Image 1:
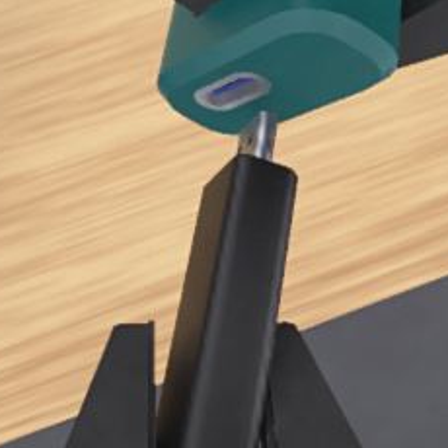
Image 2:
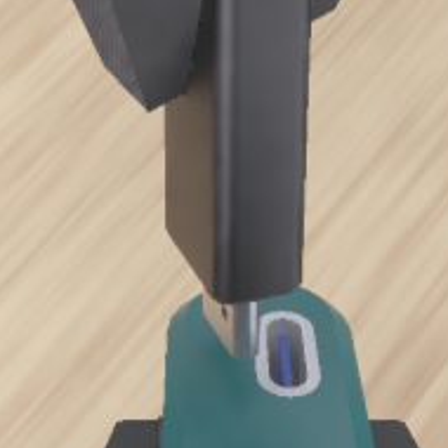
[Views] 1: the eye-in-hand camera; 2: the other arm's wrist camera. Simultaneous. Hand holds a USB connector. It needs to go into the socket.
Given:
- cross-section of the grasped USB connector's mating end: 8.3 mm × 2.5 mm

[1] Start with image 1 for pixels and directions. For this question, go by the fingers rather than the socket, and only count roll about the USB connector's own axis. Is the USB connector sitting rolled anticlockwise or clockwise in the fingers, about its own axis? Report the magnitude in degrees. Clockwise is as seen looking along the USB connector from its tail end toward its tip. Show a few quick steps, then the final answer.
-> Across its tip, its midline runs from [249, 120] to [269, 127]
Square in the fingers, that would run from [248, 121] to [269, 125]
So it's rolled about 16° clockwise
Final answer: clockwise, 16°

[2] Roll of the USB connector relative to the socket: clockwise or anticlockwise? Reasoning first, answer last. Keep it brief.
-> Across its tip, its midline runs from [249, 120] to [269, 127]
Matched to the socket, that would run from [251, 119] to [267, 128]
So it's rolled about 21° anticlockwise
Final answer: anticlockwise

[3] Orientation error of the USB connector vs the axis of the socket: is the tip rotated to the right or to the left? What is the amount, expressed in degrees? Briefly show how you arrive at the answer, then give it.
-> Tip at [259, 123]
30 mm back along its center line: [211, 391]
If it were straight, that would be at [220, 391]
The difference has a component of 8.4 px to the left
At about 10.18 px/mm, that's 8.4 / 10.18 = 0.8 mm
Its tail end leans asin(0.8 / 30) = 2° that way, so its tip points to the right
Final answer: right, 2°

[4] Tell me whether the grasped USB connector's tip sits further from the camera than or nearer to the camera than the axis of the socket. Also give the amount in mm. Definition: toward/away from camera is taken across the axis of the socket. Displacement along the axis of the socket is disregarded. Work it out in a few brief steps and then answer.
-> Image 1: tip at [259, 123], socket at [231, 91]
Image 2: tip at [230, 332], socket at [285, 352]
Let g be the gap along the axis, d the offset away from image 1's camera, and s the offset to the right in image 1
s ≈ 3.7 mm
In image 1 it looks 3.1 mm out along the axis: 0.87 g + 0.5 d - 0.01 s = 3.1
In image 2 it looks -4.6 mm across the axis (right is positive): -0.68 d - 0.74 s = -4.6
Solving: g = 2.0 mm, d = 2.7 mm
Final answer: further, 2.7 mm

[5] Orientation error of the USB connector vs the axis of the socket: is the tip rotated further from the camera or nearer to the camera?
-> nearer

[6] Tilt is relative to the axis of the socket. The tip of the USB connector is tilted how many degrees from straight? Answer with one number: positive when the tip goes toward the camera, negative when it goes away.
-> +2°

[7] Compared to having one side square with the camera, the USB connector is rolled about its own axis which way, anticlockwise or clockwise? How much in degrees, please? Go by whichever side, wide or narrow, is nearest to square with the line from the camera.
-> clockwise, 17°
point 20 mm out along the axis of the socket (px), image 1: [204, 256]
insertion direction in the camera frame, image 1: [0.20, -0.80, 0.57]
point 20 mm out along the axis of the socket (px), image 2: [293, 139]
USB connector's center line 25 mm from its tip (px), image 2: [233, 50]
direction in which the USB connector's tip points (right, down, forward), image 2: [0.00, 0.95, 0.33]
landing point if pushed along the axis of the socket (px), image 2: [230, 352]
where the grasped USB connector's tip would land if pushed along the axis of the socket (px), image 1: [261, 108]
